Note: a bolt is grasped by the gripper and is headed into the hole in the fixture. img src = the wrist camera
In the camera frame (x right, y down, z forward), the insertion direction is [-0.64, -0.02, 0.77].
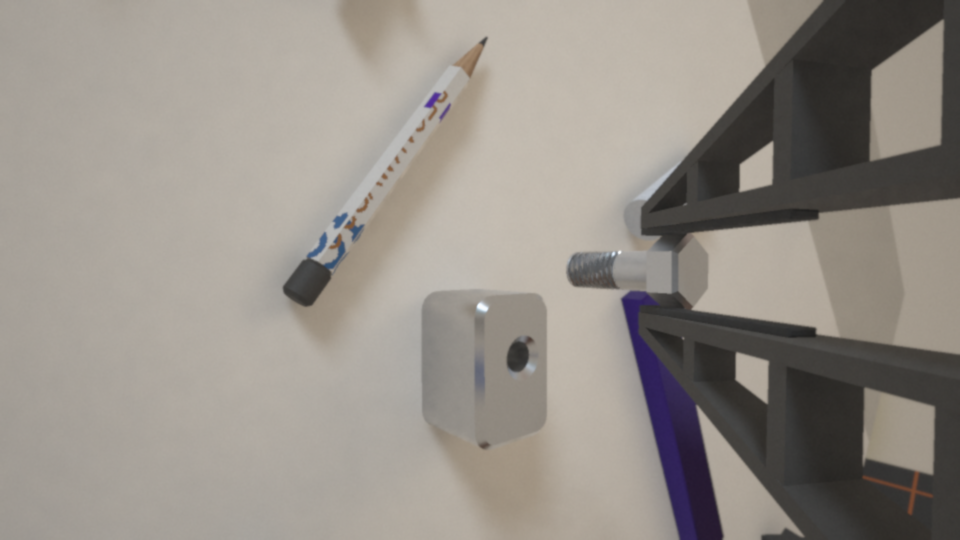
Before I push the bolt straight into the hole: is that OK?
Not yet. Move the bolt 23 mm toward the bottom of the picture and 12 mm to the far side. Then push it straight in.
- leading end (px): [576, 269]
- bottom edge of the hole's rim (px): [521, 373]
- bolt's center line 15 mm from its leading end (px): [637, 270]
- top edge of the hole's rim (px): [524, 342]
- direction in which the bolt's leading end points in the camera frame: [-0.64, -0.02, 0.77]
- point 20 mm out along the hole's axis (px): [581, 370]

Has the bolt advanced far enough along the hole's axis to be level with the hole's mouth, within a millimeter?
no
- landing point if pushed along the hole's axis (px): [499, 268]
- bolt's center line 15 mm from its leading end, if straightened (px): [637, 270]
